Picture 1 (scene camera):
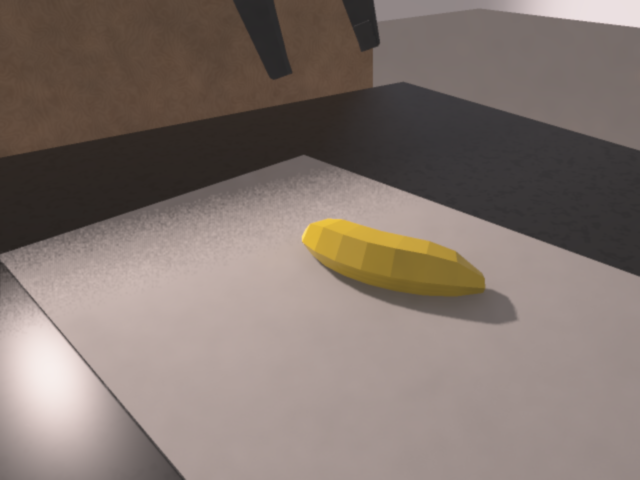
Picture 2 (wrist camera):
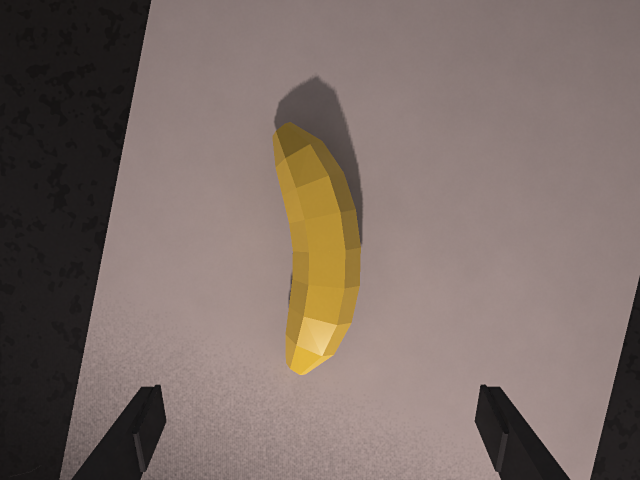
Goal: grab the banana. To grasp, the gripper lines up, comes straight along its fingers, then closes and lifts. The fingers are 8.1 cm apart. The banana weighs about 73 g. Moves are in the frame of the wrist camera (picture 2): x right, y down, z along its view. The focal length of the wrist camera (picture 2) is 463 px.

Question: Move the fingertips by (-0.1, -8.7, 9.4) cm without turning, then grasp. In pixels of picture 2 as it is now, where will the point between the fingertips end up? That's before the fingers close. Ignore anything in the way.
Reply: (318, 142)

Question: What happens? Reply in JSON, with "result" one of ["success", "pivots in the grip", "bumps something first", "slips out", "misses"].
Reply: {"result": "misses"}
